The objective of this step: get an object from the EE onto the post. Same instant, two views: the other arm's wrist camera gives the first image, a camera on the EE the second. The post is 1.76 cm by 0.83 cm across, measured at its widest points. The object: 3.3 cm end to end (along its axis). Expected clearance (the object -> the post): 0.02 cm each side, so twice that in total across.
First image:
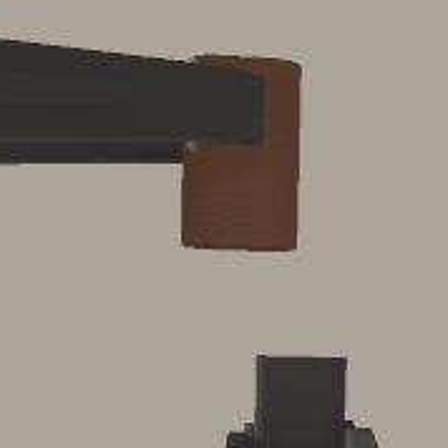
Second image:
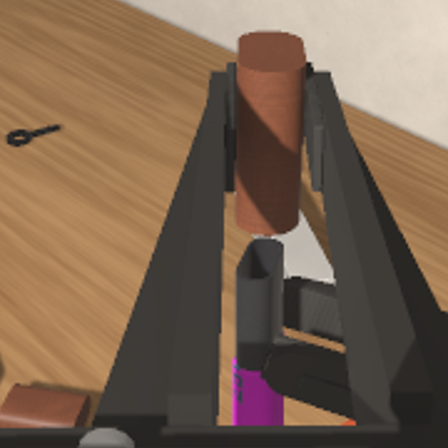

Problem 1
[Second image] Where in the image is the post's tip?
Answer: (260, 258)
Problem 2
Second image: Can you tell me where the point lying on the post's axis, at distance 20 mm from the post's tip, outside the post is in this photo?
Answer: (261, 178)
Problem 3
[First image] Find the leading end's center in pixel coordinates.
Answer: (239, 247)
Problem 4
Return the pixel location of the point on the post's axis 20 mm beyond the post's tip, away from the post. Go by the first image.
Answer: (304, 251)
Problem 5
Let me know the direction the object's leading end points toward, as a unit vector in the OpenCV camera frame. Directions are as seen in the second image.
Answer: [-0.02, 0.93, 0.36]
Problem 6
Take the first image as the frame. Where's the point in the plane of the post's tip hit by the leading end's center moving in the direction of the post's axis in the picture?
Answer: (236, 354)
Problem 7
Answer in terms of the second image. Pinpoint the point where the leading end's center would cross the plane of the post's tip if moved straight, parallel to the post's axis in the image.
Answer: (265, 292)
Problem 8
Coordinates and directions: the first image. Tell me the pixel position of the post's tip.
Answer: (301, 356)
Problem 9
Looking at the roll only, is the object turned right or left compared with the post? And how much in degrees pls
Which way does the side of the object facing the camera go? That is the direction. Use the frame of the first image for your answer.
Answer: right, 15 degrees
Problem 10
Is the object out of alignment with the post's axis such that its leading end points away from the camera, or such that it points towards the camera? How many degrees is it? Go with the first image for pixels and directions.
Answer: away, 1 degree
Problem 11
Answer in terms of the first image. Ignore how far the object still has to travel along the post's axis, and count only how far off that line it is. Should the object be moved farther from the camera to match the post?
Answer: Yes
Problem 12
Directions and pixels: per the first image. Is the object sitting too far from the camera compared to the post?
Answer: No
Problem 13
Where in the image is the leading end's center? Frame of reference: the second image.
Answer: (266, 207)
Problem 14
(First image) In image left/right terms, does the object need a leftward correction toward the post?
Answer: No
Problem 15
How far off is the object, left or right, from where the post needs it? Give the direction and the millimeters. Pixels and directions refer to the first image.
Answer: 12 mm left
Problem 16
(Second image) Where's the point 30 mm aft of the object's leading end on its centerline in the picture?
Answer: (270, 67)
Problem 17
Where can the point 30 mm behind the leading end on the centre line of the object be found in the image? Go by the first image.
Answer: (242, 85)
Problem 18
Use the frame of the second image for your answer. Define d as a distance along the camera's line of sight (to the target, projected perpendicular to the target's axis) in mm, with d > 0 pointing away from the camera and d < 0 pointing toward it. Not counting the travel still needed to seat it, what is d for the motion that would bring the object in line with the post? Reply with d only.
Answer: 12
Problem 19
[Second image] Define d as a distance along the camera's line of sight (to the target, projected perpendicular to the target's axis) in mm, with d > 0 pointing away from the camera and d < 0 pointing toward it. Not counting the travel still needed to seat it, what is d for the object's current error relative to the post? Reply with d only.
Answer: -12
